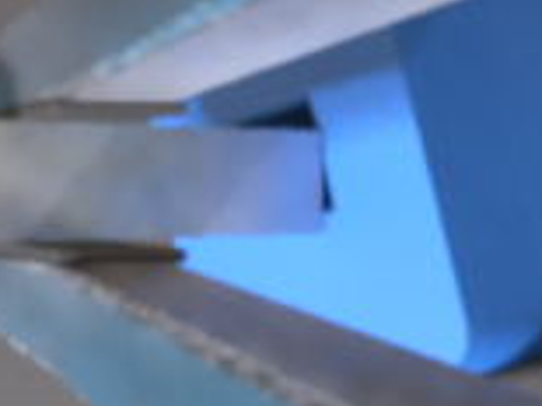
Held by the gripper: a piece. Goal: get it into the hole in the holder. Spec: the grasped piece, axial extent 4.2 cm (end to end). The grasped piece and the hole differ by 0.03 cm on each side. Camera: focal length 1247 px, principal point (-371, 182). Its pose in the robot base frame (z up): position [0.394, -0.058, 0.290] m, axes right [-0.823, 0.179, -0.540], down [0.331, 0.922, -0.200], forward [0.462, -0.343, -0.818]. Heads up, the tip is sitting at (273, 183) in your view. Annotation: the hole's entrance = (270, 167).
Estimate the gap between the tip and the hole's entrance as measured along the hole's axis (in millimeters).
0.6 mm
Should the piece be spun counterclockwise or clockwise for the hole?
Counterclockwise
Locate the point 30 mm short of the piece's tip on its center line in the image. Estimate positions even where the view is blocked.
(29, 182)
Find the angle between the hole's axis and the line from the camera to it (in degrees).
36°
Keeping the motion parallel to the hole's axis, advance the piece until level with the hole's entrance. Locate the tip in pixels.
(278, 183)
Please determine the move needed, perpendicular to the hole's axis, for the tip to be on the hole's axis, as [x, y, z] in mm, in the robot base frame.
[0.1, -1.6, -0.1]
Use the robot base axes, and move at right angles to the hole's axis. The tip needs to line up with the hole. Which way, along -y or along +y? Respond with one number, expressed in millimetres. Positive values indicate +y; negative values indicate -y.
-1.6
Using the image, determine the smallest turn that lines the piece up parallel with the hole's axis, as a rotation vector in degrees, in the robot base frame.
[0, 1, 0]
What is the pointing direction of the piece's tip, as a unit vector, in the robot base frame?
[-0.51, 0.00, -0.86]
